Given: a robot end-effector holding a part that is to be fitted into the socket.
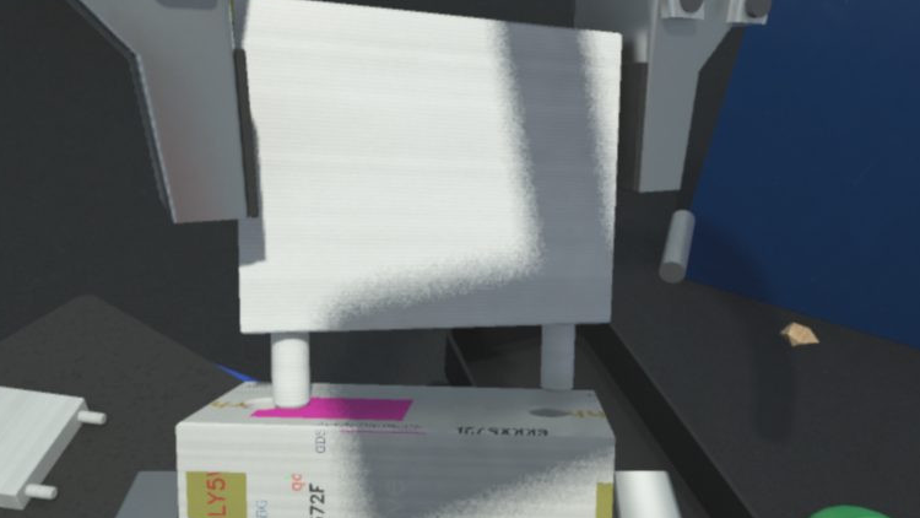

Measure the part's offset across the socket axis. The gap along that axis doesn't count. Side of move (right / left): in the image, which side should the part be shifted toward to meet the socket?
Left
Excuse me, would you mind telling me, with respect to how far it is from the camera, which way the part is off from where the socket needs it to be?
Too far from the camera
